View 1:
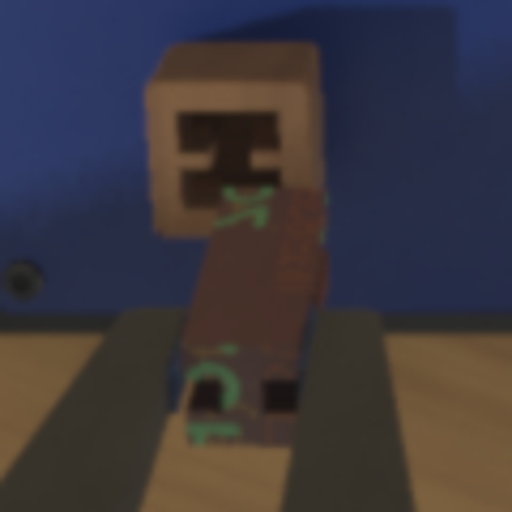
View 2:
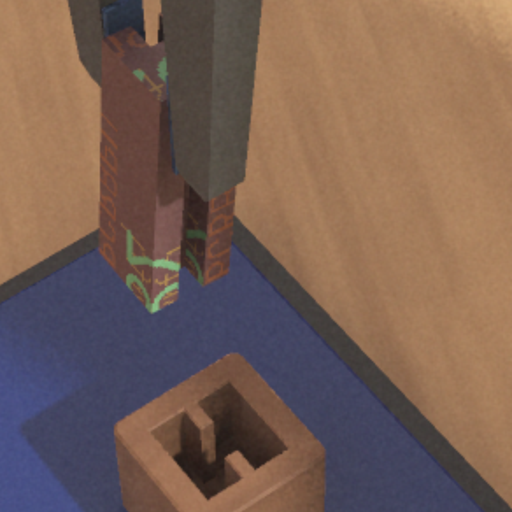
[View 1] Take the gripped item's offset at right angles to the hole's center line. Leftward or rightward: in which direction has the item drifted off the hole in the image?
Rightward

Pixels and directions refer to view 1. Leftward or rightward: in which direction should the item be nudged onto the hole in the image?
Leftward

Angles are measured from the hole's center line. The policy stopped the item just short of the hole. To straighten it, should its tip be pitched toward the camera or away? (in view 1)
Its tip should be pitched away from the camera.

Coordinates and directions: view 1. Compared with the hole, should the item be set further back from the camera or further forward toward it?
Further back

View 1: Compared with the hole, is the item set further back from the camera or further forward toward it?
Further forward

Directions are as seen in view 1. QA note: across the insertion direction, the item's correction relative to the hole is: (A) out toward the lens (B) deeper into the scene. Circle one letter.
B
